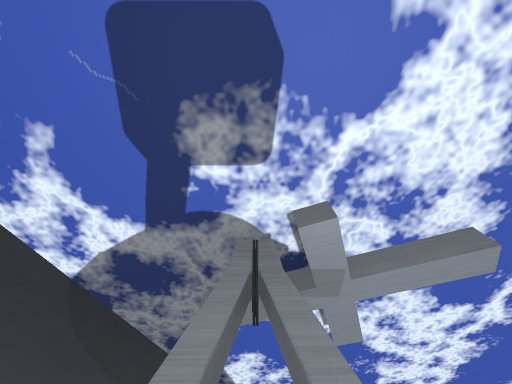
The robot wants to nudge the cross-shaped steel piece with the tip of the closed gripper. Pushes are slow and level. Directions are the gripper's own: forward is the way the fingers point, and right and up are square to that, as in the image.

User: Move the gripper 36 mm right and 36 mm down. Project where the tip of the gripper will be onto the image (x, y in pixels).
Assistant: (329, 306)

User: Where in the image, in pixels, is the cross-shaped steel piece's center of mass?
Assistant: (331, 283)

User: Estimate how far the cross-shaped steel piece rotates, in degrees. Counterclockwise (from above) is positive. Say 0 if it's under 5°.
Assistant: 24

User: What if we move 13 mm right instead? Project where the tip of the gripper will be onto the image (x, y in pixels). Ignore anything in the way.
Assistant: (287, 250)
